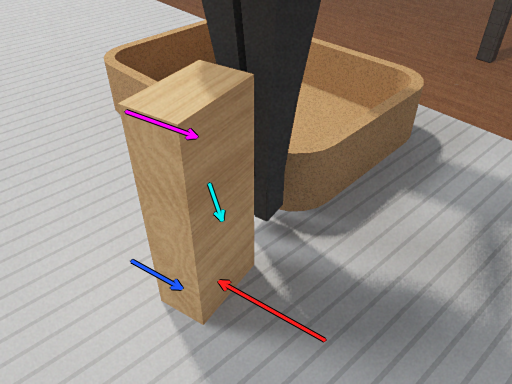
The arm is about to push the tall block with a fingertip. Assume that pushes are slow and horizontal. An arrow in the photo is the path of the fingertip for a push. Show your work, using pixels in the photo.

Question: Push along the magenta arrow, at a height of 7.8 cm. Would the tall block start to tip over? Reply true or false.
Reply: Center of mass: (201, 202)
Path: (126, 111) to (196, 136)
The push is 7.8 cm up, and the edge of the base is 1.2 cm past the center of mass.
Tipping takes table friction over about 0.2, and most tables have more.
Answer: true
